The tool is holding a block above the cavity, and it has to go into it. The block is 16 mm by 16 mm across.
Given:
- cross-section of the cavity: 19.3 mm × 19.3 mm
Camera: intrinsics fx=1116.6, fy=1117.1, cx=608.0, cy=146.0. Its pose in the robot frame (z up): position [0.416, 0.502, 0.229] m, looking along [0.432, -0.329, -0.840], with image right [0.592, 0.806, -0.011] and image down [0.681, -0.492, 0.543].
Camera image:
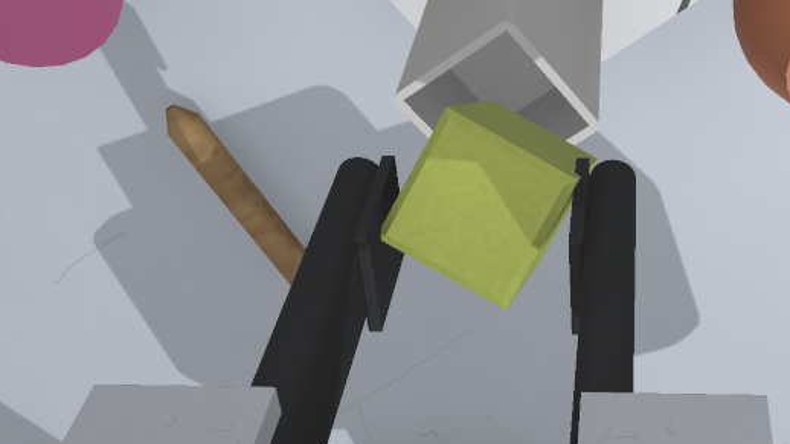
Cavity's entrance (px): (497, 113)
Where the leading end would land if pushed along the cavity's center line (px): (526, 121)
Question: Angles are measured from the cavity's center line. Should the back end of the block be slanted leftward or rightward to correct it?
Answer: It should be slanted rightward.
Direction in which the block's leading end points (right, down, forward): [0.06, -0.06, 1.00]
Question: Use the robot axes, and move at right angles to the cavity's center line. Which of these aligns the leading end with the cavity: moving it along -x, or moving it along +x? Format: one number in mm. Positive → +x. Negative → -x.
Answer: -3.6
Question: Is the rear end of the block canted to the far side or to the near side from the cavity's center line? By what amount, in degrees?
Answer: Near side, 28 degrees
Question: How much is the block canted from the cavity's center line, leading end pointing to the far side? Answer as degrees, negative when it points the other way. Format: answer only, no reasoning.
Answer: 28
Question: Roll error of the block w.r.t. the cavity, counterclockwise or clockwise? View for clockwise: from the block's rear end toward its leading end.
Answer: Counterclockwise
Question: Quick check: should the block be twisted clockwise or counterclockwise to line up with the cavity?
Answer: clockwise
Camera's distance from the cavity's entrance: 16.4 cm
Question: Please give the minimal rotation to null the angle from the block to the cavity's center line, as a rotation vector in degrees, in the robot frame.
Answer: [15, 25, 0]
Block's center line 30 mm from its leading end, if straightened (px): (496, 332)
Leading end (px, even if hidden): (517, 180)
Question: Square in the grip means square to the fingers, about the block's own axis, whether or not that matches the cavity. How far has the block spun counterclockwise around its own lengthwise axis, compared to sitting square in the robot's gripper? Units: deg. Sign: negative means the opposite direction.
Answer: -29
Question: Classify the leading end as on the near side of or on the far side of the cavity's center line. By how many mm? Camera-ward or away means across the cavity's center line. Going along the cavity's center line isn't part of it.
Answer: Far side, 0.6 mm
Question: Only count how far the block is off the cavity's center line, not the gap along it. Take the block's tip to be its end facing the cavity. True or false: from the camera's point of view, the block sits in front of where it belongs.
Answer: False
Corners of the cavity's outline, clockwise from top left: (403, 100), (506, 30), (589, 125), (488, 188)
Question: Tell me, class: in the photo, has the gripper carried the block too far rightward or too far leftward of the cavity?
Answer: It has carried it too far rightward.
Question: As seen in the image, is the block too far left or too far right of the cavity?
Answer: Too far right
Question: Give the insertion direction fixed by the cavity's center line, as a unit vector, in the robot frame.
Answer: [0.00, 0.00, -1.00]
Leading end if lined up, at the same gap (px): (486, 172)
